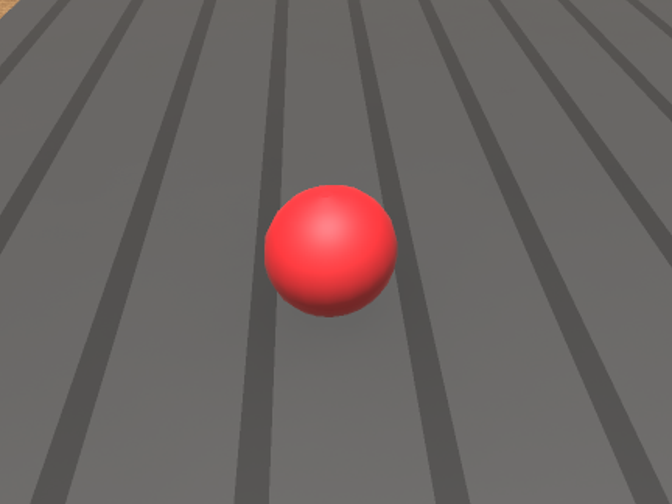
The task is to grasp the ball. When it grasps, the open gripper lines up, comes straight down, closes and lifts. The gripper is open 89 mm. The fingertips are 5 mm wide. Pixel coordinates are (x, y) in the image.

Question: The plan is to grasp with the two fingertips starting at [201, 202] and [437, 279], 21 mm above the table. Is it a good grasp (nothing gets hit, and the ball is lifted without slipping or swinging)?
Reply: Yes
